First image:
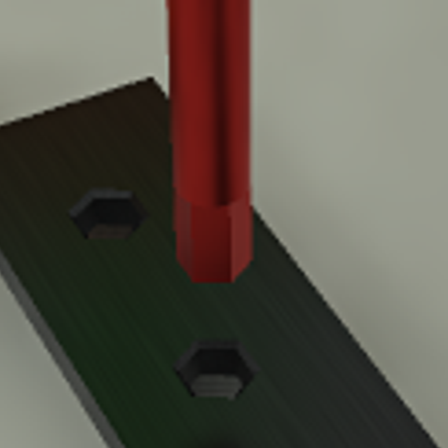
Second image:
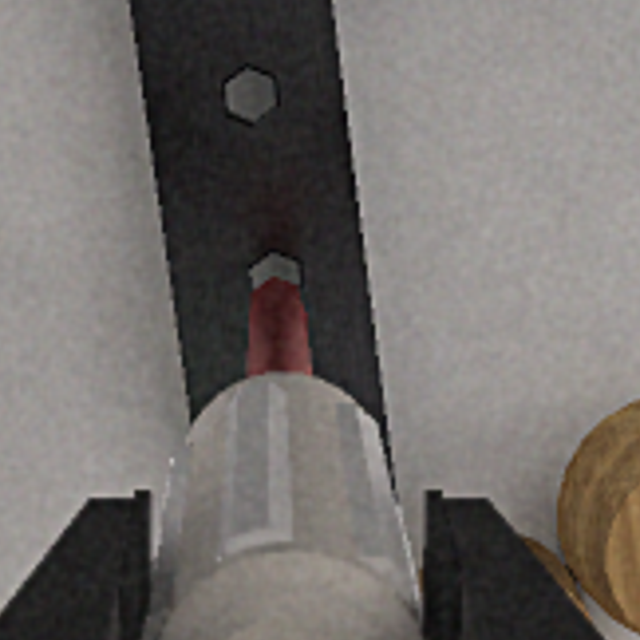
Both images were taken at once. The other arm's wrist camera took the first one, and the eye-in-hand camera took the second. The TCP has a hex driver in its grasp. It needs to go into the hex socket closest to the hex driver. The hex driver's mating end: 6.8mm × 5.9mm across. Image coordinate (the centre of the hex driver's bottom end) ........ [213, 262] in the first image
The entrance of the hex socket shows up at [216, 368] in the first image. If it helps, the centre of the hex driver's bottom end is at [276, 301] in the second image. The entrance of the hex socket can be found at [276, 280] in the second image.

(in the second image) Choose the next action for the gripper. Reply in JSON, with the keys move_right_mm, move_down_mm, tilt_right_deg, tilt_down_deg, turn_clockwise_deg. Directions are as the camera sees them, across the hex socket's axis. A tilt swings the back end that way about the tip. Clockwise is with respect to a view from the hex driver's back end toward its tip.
{"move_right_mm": 0.0, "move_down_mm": -0.1, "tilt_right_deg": 0, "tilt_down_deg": 0, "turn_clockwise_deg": 0}
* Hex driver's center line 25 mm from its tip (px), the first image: [209, 40]
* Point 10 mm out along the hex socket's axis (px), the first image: [214, 295]
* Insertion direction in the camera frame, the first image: [-0.02, 0.64, 0.77]
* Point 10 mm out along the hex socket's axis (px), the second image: [276, 294]
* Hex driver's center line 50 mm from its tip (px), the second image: [280, 395]
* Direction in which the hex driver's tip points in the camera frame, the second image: [-0.02, -0.16, 0.99]
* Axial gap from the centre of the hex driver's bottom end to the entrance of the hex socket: 14.2 mm
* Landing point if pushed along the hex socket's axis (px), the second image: [276, 280]
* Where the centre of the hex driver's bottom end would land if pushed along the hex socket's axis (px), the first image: [215, 367]
